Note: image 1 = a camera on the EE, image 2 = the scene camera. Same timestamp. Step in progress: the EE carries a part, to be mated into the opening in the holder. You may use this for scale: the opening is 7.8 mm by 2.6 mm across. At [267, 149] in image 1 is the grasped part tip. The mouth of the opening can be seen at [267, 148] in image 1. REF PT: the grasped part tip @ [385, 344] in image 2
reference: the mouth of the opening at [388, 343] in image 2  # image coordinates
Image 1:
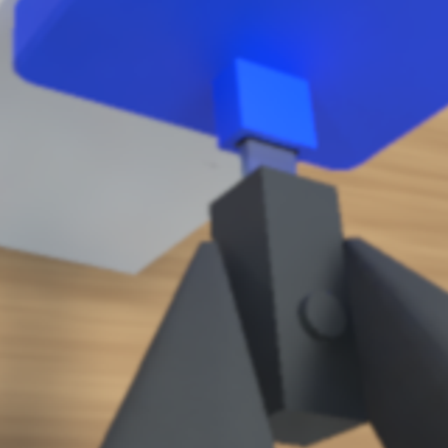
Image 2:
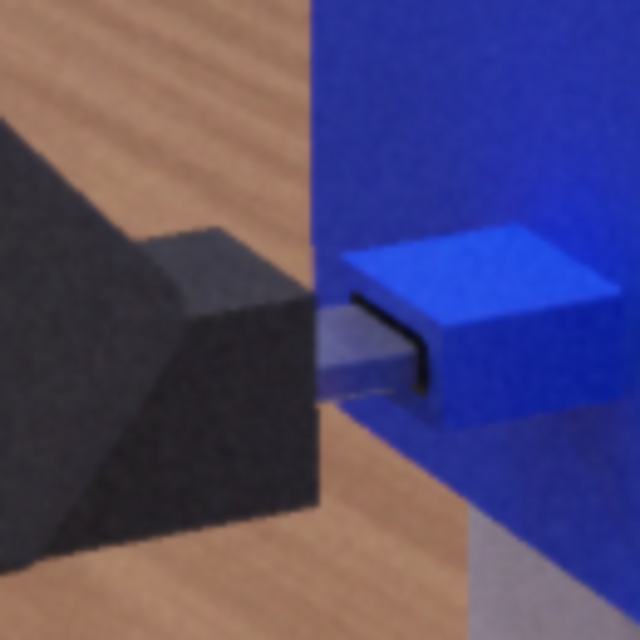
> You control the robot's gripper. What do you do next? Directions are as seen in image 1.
It's lined up and straight, so push it straight in.
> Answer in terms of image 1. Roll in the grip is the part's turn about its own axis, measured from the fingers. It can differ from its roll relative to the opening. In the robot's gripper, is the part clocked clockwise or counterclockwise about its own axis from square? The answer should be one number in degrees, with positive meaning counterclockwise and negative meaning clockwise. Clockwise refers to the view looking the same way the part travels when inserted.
-30
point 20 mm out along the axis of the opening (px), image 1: [284, 308]
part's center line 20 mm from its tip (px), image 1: [283, 309]
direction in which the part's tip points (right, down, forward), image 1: [-0.01, -0.86, 0.51]
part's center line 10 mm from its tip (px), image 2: [190, 379]
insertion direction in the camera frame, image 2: [0.88, -0.15, 0.46]
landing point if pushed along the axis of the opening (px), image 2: [388, 343]
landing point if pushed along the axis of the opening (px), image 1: [267, 148]
